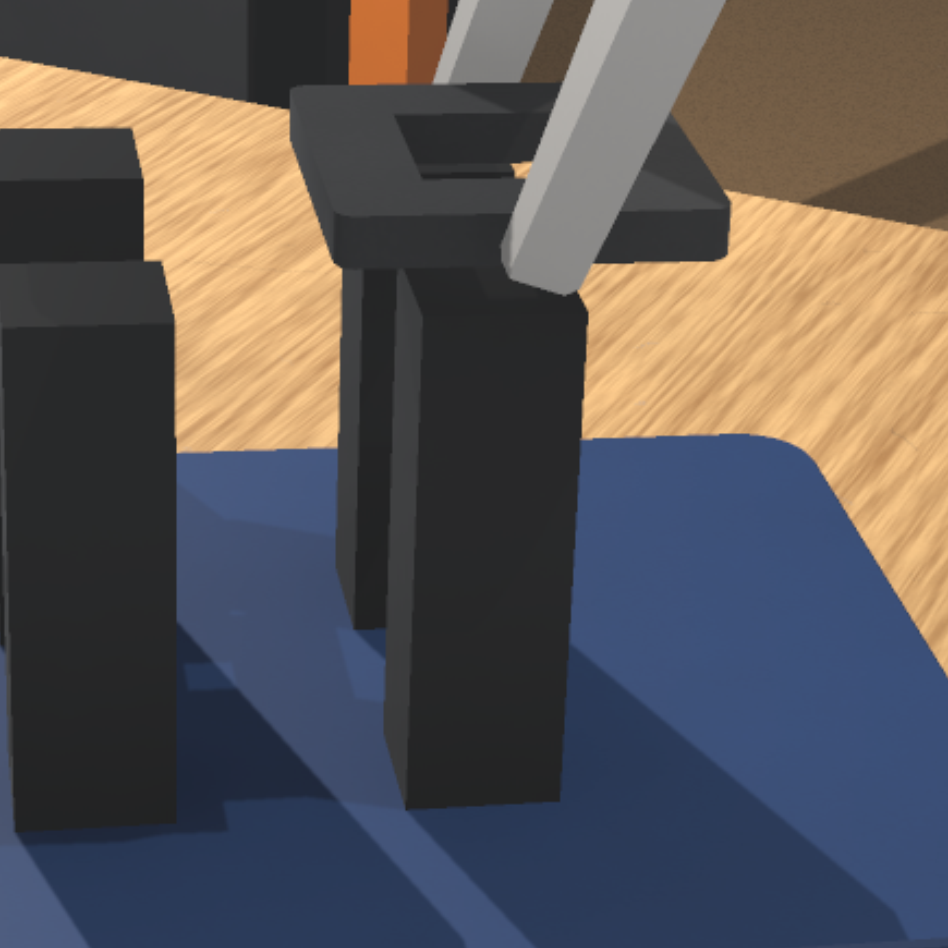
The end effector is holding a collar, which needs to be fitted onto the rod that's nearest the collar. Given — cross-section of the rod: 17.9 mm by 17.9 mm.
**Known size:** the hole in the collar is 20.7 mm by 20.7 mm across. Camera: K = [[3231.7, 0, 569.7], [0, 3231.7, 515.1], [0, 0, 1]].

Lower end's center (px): (500,196)
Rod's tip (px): (491,283)
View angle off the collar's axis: 70°
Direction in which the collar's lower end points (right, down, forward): [-0.05, 0.90, 0.43]
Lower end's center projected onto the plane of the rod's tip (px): (497,272)
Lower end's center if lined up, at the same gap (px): (494,206)
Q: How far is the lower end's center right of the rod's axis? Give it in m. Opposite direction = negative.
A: 0.0005
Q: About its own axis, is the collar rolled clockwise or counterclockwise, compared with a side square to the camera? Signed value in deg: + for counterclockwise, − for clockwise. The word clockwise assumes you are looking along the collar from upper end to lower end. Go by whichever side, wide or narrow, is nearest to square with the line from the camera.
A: 11
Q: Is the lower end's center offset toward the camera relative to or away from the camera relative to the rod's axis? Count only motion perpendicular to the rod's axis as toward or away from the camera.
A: Away
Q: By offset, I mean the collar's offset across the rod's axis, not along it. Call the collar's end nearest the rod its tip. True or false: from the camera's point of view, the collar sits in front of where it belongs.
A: False
